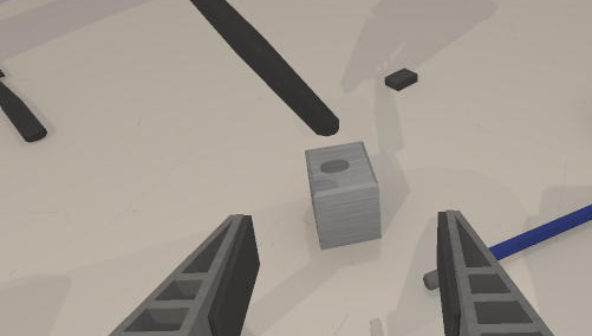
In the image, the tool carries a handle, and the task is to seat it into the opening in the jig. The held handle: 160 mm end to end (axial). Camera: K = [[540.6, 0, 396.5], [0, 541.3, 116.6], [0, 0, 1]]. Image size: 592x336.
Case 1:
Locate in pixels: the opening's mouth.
(334, 166)
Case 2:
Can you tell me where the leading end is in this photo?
(331, 131)
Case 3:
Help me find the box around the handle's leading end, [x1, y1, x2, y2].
[324, 126, 339, 136]
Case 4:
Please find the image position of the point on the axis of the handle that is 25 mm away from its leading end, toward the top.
(301, 99)
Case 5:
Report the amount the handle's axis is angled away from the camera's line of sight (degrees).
54
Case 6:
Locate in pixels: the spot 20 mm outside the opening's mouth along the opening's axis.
(331, 134)
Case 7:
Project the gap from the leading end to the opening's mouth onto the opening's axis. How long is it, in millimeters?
24 mm
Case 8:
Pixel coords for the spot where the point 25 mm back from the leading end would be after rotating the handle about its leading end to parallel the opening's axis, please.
(327, 86)
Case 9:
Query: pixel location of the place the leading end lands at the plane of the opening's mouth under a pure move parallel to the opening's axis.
(335, 170)
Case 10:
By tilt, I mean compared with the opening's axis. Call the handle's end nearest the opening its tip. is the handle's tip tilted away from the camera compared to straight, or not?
yes
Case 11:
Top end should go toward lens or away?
away
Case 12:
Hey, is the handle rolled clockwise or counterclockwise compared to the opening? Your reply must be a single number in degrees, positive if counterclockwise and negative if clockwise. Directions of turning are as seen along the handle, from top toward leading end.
-26
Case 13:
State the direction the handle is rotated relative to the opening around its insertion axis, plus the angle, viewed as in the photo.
clockwise, 26°
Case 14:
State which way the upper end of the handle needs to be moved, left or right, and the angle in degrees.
Right, 30 degrees
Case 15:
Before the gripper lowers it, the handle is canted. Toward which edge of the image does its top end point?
Left
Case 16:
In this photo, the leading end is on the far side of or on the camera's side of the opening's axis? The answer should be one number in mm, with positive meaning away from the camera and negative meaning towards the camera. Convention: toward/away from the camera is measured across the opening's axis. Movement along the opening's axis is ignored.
-4
